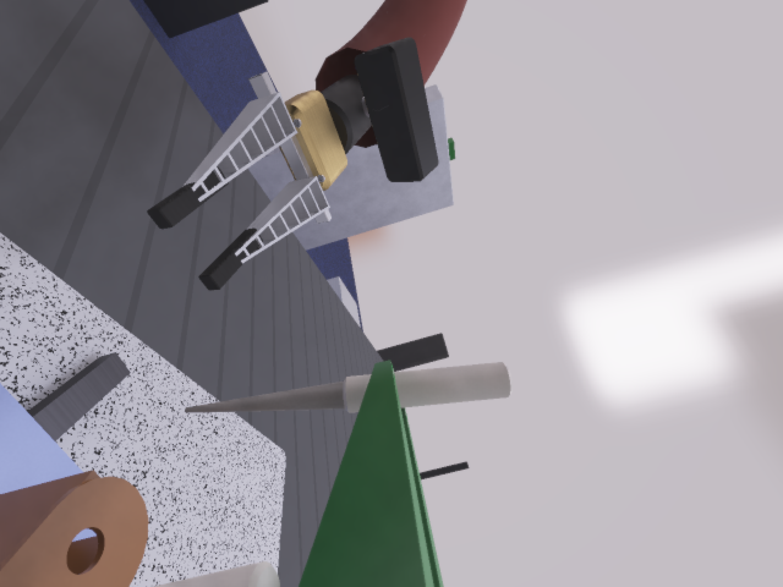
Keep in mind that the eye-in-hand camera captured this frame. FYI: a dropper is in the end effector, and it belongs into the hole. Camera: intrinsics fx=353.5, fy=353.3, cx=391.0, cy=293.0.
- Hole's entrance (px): (86, 550)
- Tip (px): (186, 410)
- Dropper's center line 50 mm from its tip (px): (347, 394)
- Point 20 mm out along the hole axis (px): (164, 531)
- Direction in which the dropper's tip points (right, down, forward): [-1.00, 0.09, -0.02]
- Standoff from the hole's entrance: 11 mm
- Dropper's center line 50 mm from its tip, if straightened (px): (338, 368)
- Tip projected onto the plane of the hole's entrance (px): (153, 419)

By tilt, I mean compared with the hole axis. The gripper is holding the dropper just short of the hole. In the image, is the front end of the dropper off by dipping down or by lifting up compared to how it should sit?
up

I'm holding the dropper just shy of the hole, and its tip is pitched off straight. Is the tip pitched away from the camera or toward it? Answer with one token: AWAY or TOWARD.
TOWARD

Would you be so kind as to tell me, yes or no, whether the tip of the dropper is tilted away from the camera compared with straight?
No

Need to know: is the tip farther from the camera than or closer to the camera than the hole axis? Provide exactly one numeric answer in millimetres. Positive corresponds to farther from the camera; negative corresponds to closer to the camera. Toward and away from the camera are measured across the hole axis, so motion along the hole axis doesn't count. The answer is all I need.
21

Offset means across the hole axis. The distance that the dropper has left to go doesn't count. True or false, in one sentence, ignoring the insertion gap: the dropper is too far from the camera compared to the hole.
True, it is too far from the camera.
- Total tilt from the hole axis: 12 degrees
